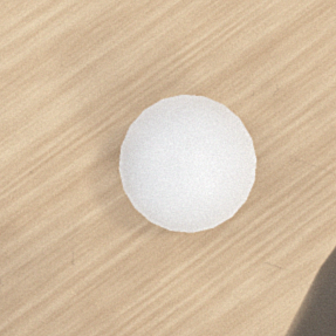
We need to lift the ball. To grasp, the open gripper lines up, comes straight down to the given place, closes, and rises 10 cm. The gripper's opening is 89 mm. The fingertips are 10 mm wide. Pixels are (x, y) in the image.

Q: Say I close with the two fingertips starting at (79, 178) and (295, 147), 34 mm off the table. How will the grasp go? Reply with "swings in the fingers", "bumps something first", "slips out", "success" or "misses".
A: success
